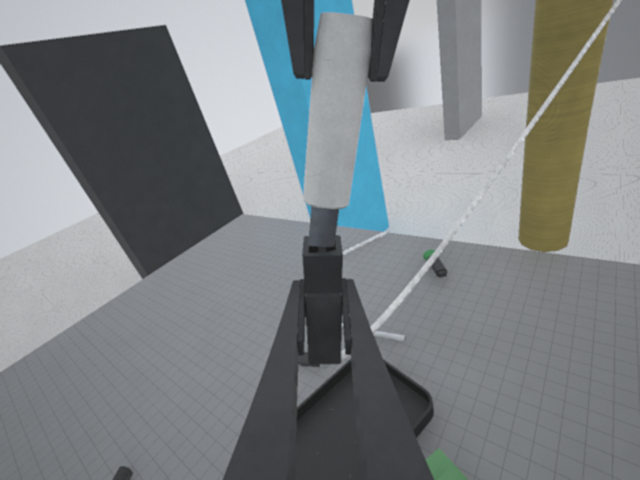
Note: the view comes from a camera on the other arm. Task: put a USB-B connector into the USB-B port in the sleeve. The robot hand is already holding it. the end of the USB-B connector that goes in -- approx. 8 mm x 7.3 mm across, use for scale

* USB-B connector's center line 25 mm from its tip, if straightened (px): (319, 152)
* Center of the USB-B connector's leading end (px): (321, 240)
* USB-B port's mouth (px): (322, 245)
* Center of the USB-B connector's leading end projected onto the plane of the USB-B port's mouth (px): (321, 248)
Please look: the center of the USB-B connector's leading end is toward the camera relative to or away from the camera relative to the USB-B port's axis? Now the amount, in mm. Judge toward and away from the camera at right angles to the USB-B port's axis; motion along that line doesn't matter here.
2.1 mm toward
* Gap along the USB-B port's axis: 2.6 mm
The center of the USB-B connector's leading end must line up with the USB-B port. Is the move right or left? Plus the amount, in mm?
0.2 mm right
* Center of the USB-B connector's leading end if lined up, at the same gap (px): (322, 237)
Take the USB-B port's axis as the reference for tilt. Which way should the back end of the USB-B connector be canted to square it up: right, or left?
It should be canted left.
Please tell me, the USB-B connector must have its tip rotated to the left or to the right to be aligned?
To the right.
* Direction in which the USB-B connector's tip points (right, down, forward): [-0.09, 0.88, 0.47]
